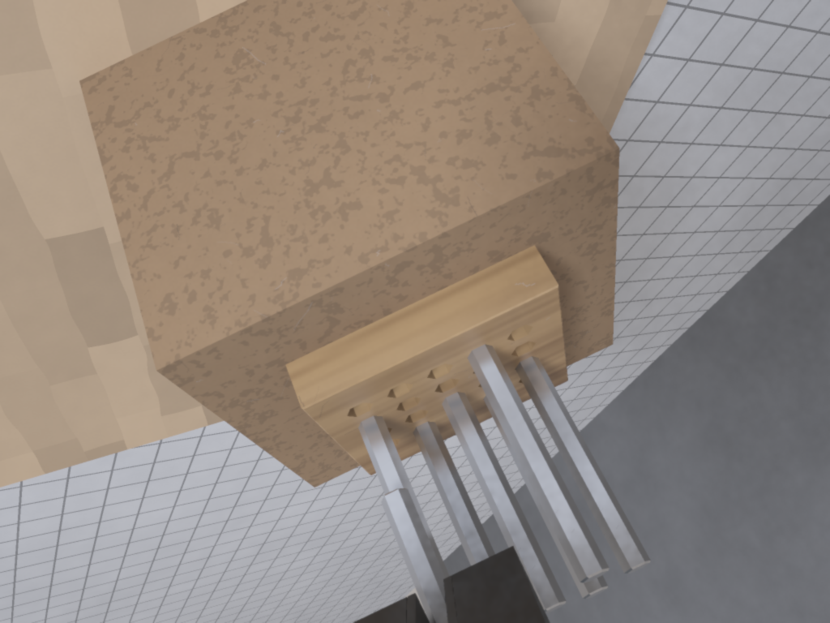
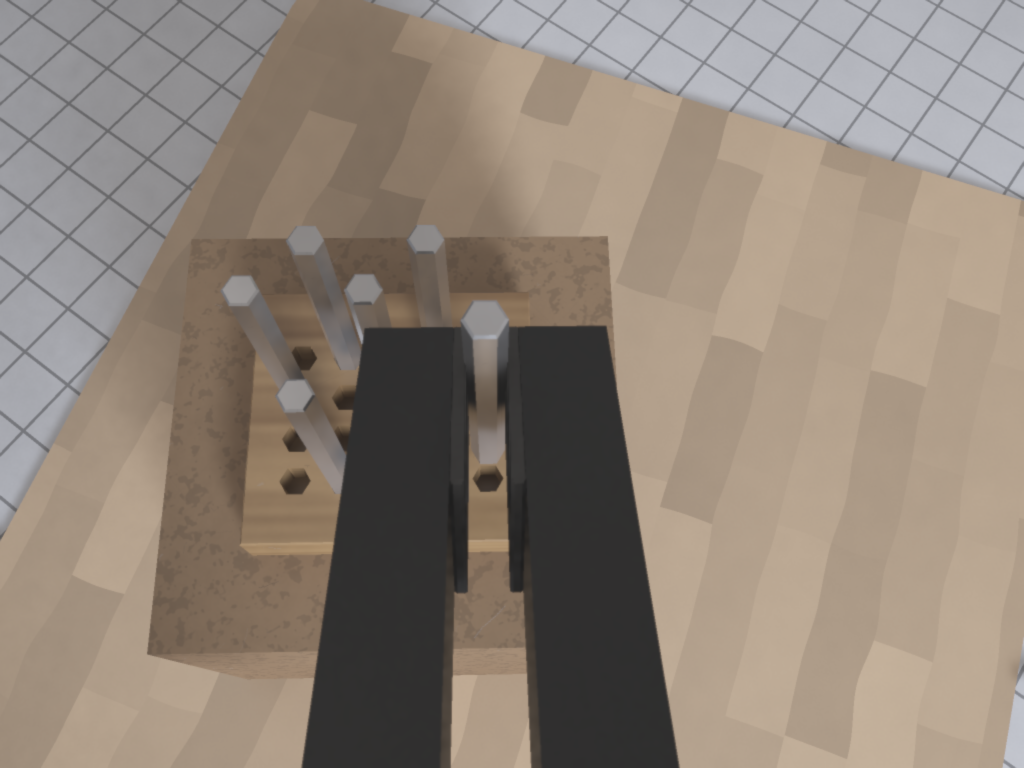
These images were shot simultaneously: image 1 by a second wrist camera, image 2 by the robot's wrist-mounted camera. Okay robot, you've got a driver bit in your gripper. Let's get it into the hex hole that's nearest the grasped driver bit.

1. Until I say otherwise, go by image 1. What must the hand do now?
It's lined up and straight, so push it straight in.
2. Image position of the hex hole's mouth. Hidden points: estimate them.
[360, 409]
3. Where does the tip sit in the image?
[393, 494]
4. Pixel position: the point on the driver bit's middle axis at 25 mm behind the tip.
[439, 605]
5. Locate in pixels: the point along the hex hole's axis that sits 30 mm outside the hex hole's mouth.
[409, 530]
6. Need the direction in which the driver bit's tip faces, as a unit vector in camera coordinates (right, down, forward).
[-0.38, -0.79, 0.48]
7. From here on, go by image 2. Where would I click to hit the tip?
[488, 450]
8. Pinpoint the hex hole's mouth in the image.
[488, 478]
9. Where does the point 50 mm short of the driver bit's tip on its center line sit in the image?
[485, 352]
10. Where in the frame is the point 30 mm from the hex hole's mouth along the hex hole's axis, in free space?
[487, 437]
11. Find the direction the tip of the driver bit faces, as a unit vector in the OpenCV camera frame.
[-0.02, 0.35, 0.94]
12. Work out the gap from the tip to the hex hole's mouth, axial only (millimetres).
21.4 mm
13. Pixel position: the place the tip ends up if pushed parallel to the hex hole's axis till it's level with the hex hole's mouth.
[488, 478]
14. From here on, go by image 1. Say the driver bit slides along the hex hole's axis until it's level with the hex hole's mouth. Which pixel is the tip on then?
[359, 410]
